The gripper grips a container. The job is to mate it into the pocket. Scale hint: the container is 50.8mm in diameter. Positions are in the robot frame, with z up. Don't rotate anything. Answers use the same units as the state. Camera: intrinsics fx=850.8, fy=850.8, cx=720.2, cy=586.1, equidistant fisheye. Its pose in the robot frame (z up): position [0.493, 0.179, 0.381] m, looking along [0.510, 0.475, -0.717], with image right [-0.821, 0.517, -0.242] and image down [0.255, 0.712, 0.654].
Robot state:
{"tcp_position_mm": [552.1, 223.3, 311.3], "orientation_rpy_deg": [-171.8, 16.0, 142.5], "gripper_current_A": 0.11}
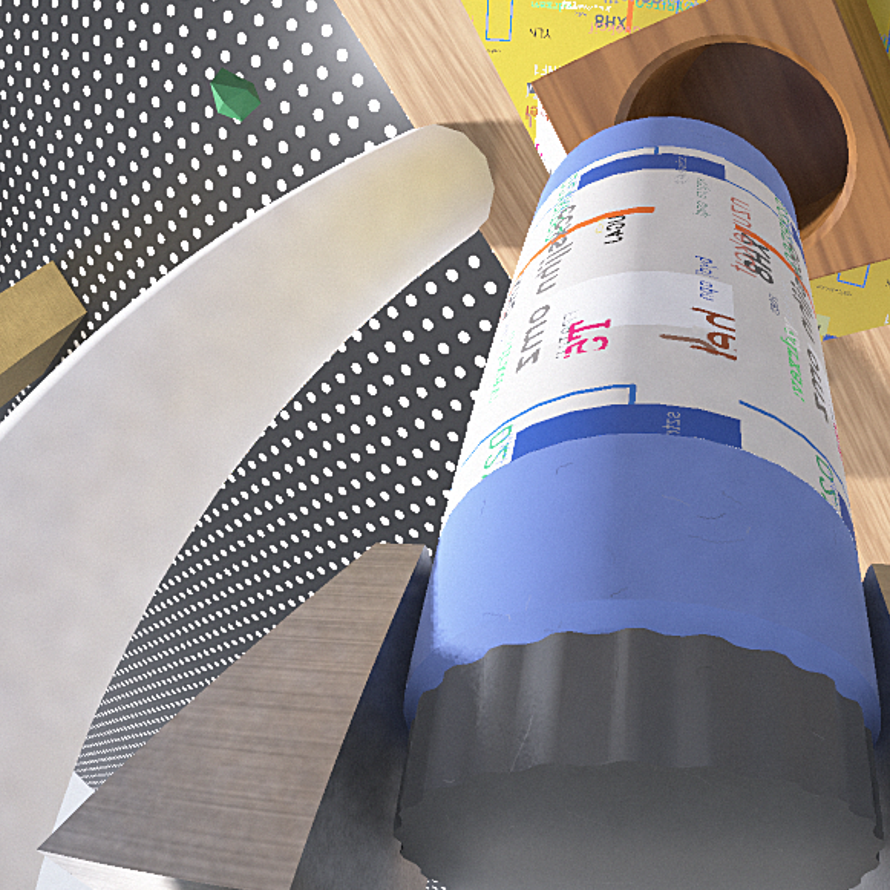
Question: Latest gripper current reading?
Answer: 0.11 A
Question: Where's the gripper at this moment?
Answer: [552.1, 223.3, 311.3]
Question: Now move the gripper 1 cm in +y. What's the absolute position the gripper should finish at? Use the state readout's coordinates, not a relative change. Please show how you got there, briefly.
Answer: Now at [552.1, 223.3, 311.3]
Move by [0.0, 10.0, 0.0]
x: 552.1 + 0.0 = 552.1
y: 223.3 + 10.0 = 233.3
z: 311.3 + 0.0 = 311.3
Answer: [552.1, 233.3, 311.3]
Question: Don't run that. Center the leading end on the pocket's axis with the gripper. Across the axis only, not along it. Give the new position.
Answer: [543.6, 219.0, 311.3]
